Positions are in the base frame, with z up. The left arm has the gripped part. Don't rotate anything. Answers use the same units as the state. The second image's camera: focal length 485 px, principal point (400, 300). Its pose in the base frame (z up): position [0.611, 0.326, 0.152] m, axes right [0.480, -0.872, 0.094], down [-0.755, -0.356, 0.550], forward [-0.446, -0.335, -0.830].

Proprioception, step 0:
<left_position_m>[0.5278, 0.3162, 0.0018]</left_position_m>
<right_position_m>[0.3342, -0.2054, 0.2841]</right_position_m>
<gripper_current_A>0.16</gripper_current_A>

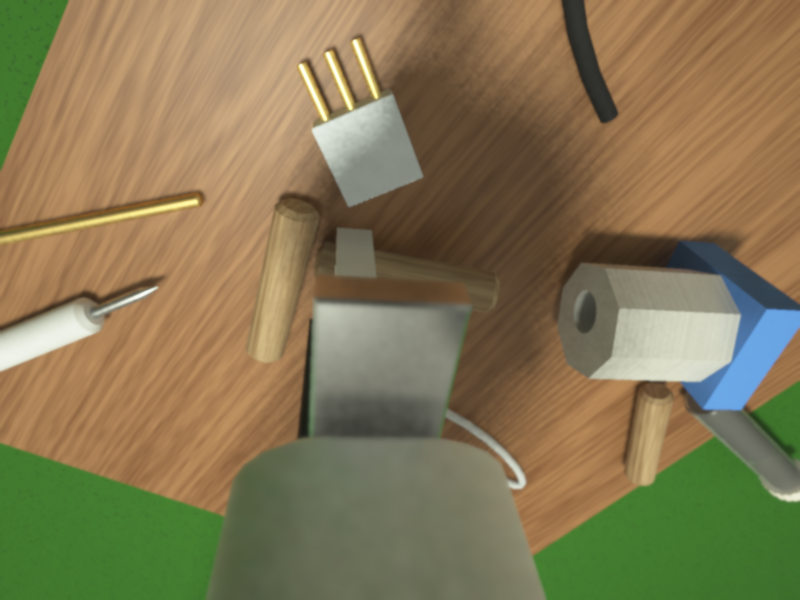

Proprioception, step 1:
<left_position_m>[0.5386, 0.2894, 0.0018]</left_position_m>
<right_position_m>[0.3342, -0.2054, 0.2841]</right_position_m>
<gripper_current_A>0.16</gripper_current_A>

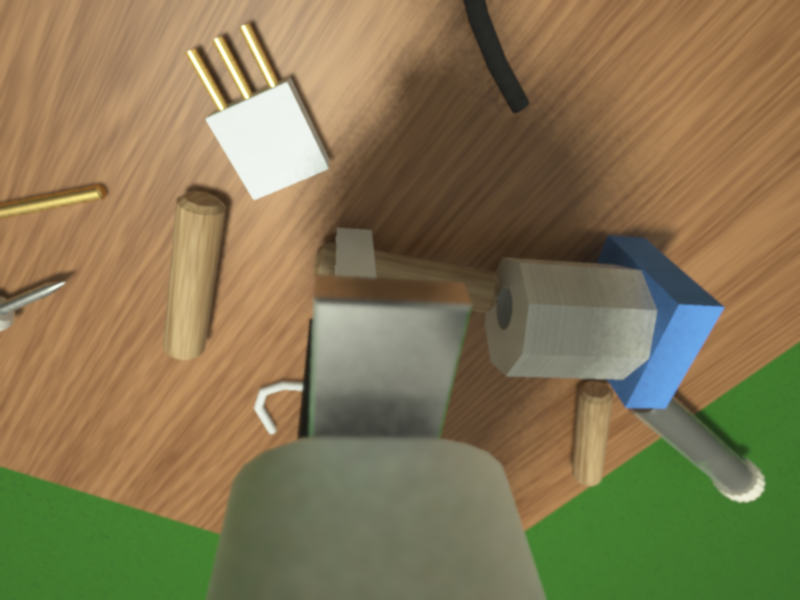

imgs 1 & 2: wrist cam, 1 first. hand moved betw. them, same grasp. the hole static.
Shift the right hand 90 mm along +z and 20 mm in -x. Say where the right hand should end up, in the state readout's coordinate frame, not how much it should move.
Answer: [0.3142, -0.2054, 0.3741]
